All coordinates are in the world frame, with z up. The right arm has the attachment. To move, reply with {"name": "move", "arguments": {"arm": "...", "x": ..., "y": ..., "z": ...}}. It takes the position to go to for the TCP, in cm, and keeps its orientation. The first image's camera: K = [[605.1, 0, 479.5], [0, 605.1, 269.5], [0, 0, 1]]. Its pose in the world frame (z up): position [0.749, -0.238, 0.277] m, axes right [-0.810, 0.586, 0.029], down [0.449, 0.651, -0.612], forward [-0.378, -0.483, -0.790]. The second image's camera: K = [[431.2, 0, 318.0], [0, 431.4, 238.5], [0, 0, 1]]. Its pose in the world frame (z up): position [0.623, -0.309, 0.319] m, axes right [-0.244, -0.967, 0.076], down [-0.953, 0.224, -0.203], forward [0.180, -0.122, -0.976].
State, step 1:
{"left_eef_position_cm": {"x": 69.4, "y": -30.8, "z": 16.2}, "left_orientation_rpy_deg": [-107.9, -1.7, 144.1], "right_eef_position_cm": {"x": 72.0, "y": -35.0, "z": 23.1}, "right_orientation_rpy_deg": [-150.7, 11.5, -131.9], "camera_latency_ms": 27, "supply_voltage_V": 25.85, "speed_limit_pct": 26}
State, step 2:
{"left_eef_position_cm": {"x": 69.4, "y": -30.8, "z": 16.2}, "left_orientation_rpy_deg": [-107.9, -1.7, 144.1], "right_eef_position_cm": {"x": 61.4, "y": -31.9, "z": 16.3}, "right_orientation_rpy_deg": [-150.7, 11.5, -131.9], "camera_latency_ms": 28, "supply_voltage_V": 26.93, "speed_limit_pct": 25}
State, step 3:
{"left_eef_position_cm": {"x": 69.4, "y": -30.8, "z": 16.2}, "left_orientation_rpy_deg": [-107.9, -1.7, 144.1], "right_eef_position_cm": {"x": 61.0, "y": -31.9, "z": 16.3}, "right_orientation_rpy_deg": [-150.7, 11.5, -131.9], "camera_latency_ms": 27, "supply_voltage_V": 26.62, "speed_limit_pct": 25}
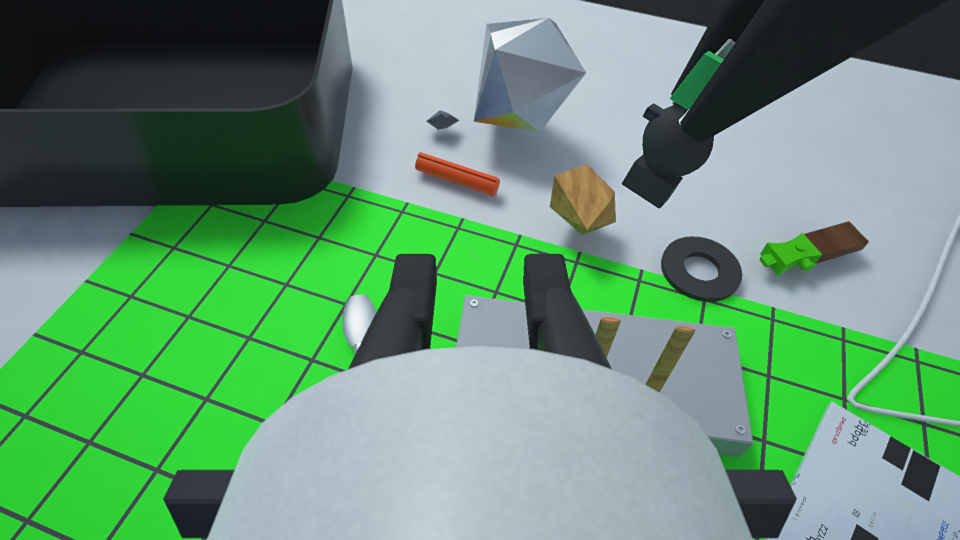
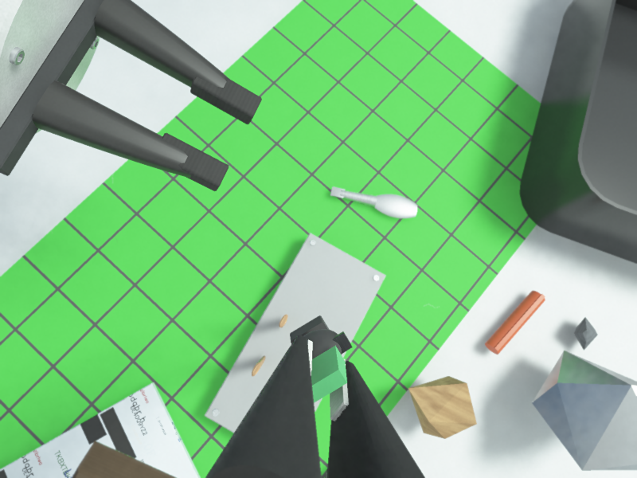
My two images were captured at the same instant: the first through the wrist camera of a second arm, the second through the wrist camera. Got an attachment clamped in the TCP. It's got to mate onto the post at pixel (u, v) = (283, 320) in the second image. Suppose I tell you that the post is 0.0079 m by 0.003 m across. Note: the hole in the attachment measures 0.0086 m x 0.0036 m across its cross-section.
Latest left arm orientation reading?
[-107.9, -1.7, 144.1]
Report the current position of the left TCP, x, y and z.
{"x": 69.4, "y": -30.8, "z": 16.2}
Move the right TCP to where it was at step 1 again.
{"name": "move", "arguments": {"arm": "right", "x": 72.0, "y": -35.0, "z": 23.1}}
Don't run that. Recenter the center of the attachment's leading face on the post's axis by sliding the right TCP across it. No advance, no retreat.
{"name": "move", "arguments": {"arm": "right", "x": 61.9, "y": -30.9, "z": 16.3}}
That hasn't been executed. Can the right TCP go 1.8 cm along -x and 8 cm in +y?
{"name": "move", "arguments": {"arm": "right", "x": 59.2, "y": -23.9, "z": 16.3}}
